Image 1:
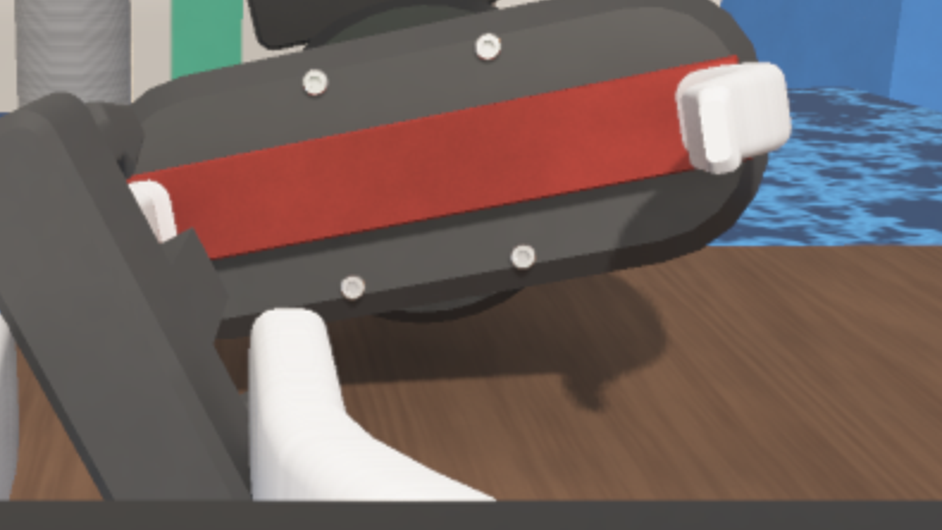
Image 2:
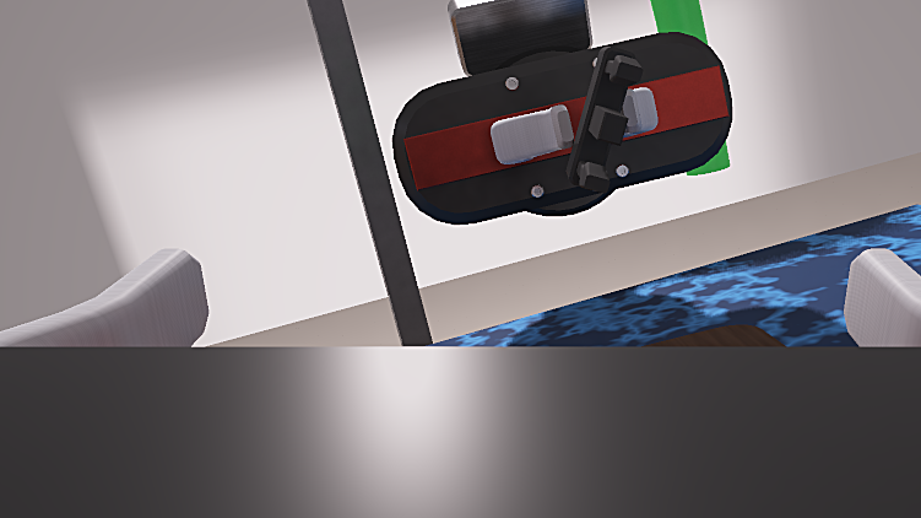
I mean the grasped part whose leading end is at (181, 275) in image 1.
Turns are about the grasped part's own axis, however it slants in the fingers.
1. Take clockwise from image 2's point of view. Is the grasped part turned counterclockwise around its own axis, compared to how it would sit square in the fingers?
no
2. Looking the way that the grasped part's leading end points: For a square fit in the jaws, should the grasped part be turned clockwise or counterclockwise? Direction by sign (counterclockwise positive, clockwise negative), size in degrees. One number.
-28
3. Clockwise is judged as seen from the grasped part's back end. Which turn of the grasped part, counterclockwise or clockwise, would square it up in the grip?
clockwise
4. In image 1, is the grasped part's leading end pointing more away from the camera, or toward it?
away
